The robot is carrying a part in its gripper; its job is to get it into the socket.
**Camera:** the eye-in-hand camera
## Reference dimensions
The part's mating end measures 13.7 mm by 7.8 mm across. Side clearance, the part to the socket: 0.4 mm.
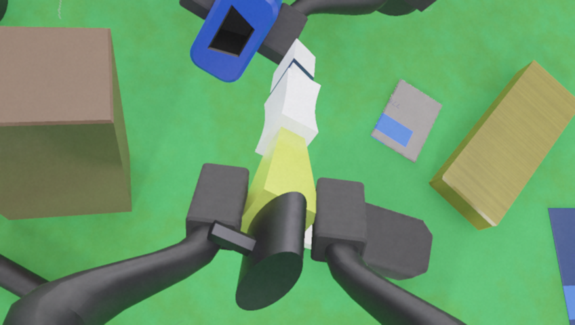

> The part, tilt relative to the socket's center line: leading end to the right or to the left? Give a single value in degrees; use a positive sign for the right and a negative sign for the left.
-3

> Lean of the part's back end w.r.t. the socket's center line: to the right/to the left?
Right

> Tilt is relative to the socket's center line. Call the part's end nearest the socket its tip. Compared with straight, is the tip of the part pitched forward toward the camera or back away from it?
The tip is pitched forward toward the camera.

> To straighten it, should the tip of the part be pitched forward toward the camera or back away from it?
The tip should be pitched back away from the camera.
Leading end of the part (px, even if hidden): [296, 61]
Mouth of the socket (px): [232, 35]
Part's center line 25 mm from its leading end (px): [290, 107]
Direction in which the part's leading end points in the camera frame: [0.08, -0.63, 0.77]
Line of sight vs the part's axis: 29 degrees
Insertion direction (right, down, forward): [0.08, -0.53, 0.85]
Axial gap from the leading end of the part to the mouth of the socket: 2 mm
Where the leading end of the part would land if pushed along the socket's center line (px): [296, 58]
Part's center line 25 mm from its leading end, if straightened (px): [289, 96]
